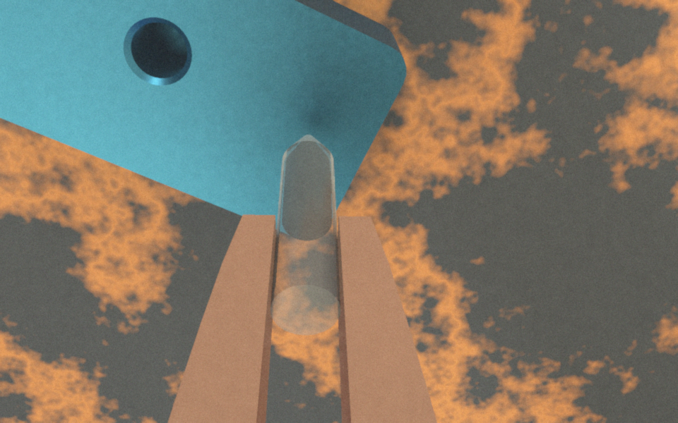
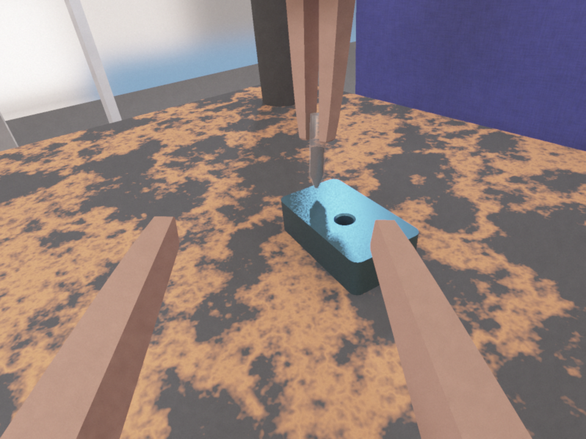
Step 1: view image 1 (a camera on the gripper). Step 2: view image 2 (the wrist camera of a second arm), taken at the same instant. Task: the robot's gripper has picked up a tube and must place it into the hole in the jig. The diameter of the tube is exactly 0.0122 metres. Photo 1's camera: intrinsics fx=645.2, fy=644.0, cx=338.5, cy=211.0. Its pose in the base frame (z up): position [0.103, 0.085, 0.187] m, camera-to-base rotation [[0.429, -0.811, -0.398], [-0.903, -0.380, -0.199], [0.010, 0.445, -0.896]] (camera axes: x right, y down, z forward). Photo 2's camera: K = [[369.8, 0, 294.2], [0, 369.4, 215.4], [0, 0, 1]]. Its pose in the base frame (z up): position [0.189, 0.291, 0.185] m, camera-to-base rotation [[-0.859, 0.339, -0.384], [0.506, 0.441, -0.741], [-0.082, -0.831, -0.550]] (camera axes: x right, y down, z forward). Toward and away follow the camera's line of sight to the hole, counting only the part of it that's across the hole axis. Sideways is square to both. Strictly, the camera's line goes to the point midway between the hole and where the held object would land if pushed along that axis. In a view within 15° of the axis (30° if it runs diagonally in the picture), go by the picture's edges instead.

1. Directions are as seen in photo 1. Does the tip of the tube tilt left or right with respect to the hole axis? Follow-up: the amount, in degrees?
left, 6 deg

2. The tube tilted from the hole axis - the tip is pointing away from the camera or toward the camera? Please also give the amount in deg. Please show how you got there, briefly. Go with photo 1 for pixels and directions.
Tip at (308, 140)
50 mm back along its center line: (306, 274)
If it were straight, that would be at (299, 236)
The difference has a component of 33.8 px away from the camera
At about 4.88 px/mm, that's 33.8 / 4.88 = 6.9 mm
Its tail end leans asin(6.9 / 50) = 8° that way, so its tip points toward the camera
So: toward, 8 deg

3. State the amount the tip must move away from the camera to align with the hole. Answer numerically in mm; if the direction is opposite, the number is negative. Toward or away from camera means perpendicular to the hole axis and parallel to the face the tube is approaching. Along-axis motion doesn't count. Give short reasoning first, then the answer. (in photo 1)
Photo 1: tip at (308, 140), hole at (157, 52)
Photo 2: tip at (316, 188), hole at (344, 219)
Let g be the gap along the axis, d the offset away from photo 1's camera, and s the offset to the right in photo 1
s ≈ 41.6 mm
In photo 1 it looks -12.0 mm out along the axis: 0.33 g + 0.87 d - 0.36 s = -12.0
In photo 2 it looks 25.3 mm out along the axis: 0.83 g + 0.31 d + 0.47 s = 25.3
Solving: g = 6.6 mm, d = 0.9 mm
So: -0.9

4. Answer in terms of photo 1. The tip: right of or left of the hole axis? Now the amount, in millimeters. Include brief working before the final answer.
Tip at (308, 140), hole at (157, 52)
Gap along the axis ≈ 6.8 mm
Pushed straight in, it lands at (309, 131)
Its miss has a component of 170.4 px right
Scale that way ≈ 4.1 px/mm
Offset = 170.4 / 4.1 = 41.6 mm
So: right, 41.6 mm
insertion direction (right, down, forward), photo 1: [-0.01, -0.44, 0.90]
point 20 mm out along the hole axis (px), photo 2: (344, 195)
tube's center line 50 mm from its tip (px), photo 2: (317, 126)
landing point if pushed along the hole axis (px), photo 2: (316, 195)

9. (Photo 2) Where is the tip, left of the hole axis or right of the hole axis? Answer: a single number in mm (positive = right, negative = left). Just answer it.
-20.9
